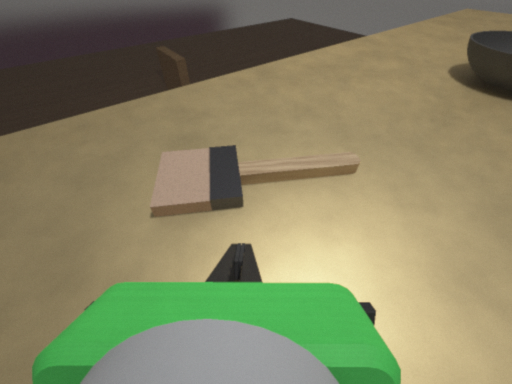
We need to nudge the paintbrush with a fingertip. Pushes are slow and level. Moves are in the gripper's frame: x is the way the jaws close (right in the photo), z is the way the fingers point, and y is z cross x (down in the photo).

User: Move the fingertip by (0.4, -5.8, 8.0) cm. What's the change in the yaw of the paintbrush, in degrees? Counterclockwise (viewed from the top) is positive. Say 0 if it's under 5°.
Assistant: 28
